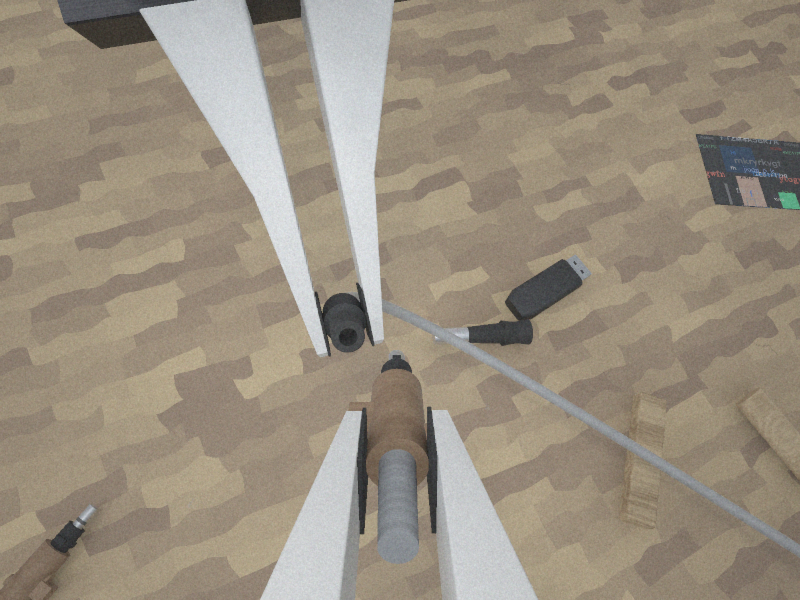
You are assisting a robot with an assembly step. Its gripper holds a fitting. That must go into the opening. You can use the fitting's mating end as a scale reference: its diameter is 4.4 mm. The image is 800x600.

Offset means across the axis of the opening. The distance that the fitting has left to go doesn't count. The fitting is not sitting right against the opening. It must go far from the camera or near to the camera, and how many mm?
Near to the camera, by 7 mm.
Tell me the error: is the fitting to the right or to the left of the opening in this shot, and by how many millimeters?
To the right, 10 millimeters
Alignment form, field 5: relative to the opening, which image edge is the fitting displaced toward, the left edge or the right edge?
Right edge
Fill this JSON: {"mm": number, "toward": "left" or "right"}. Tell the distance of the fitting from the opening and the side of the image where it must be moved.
{"mm": 10, "toward": "left"}
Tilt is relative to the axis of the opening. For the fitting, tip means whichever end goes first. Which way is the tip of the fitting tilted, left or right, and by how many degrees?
Right, 9 degrees
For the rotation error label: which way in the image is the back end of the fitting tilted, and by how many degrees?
Left, 9°
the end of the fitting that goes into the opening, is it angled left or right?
right
